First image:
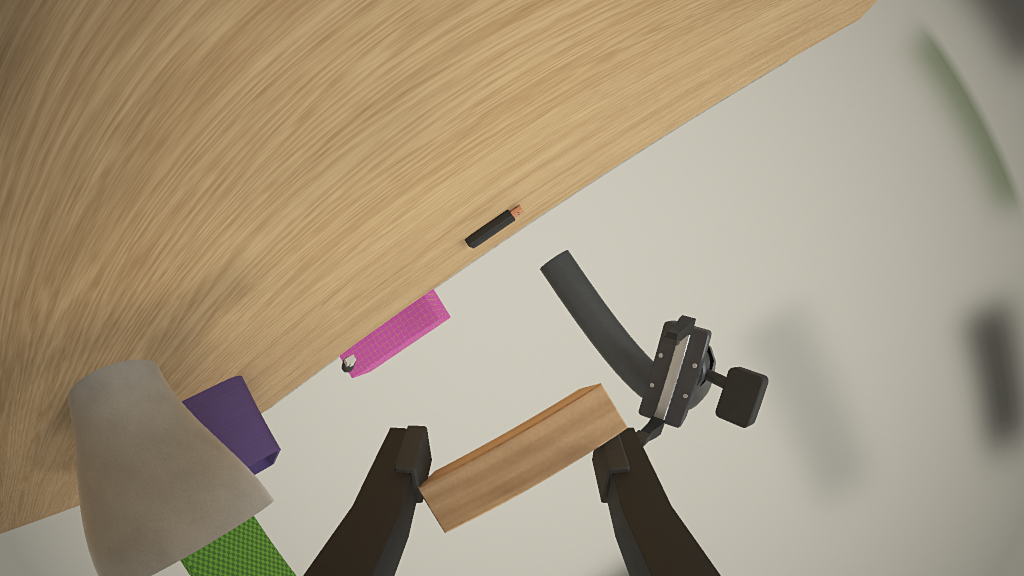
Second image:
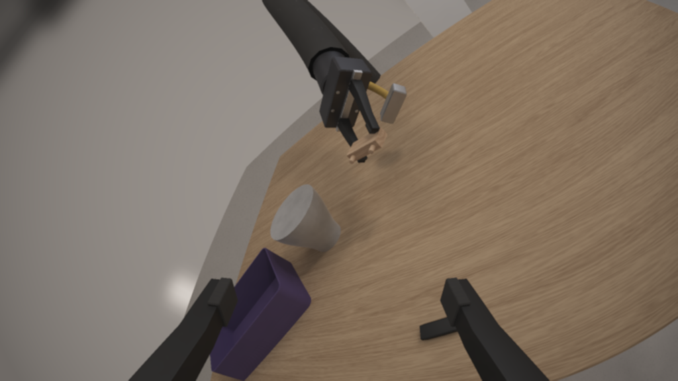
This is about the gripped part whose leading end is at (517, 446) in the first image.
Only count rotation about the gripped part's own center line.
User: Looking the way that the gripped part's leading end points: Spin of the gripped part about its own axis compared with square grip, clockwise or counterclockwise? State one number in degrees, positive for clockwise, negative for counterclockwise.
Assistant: -30

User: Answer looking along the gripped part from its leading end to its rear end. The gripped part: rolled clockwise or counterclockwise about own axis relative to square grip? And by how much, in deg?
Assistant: 30° clockwise
